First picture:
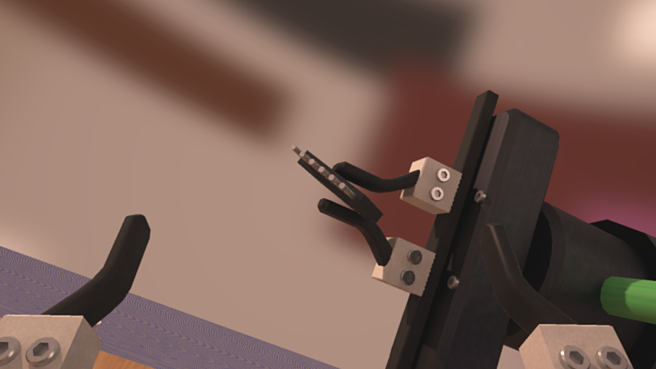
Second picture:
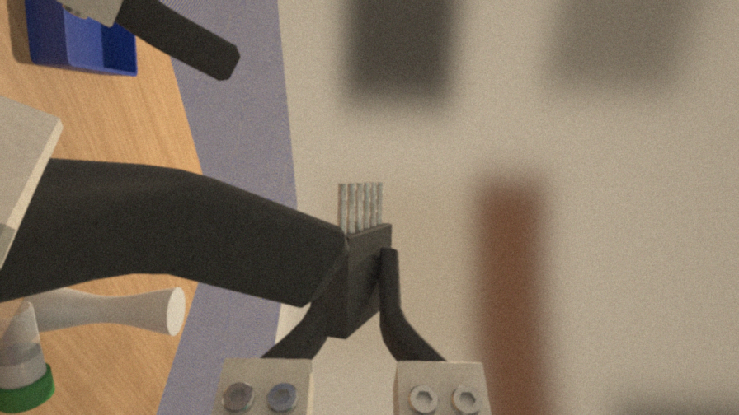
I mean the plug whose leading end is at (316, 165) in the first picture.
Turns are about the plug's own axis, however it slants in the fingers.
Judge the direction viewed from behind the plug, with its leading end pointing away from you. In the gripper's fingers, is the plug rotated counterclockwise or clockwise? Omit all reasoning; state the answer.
counterclockwise

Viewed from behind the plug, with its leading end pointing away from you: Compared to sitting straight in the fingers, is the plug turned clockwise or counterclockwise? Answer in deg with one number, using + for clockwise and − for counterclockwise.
-20.8

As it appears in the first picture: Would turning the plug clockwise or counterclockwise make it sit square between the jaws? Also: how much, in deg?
counterclockwise, 20.8°
